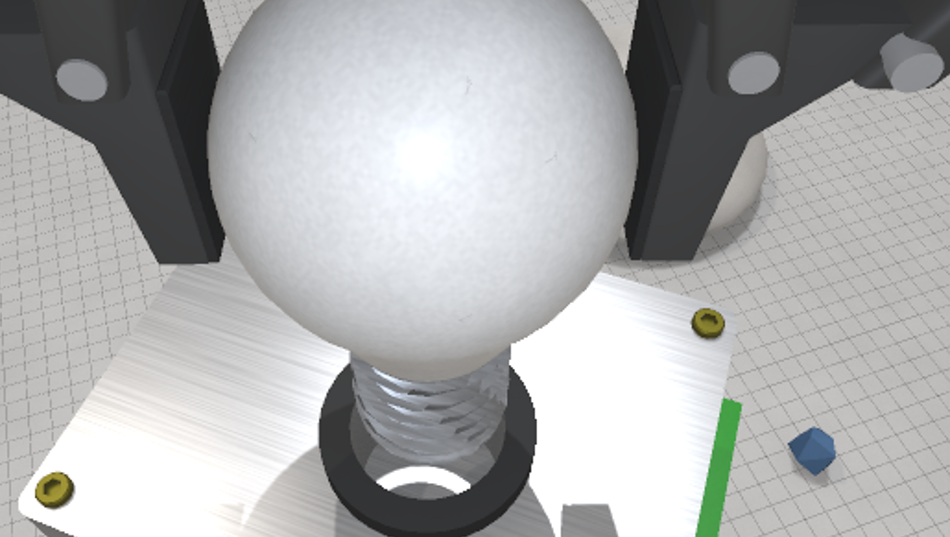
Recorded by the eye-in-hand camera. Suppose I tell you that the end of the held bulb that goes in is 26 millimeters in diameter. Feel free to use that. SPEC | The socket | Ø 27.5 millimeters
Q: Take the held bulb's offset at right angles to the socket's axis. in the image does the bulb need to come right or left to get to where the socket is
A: left
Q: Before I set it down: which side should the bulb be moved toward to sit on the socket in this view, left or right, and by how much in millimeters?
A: Left, 0.9 millimeters
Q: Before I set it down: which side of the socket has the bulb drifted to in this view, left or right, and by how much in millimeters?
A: Right, 0.9 millimeters
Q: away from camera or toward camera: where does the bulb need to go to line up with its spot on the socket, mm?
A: toward camera, 1.3 mm
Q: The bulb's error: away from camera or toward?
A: Away from the camera.
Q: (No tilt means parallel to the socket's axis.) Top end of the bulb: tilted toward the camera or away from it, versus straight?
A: Away
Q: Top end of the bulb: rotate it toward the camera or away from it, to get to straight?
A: Toward
